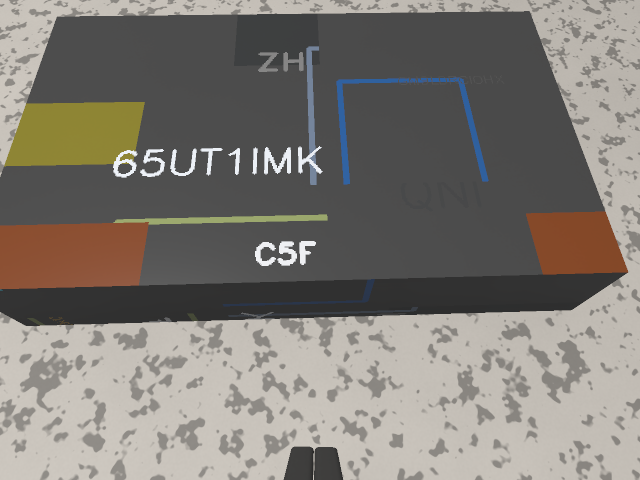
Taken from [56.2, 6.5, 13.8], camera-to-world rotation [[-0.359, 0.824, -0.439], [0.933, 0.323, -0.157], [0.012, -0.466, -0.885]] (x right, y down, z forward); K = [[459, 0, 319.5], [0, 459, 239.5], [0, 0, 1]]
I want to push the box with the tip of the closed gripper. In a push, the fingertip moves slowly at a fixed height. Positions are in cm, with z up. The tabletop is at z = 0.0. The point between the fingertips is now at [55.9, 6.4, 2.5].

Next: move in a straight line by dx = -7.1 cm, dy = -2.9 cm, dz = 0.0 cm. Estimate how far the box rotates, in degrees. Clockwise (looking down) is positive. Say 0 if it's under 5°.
0
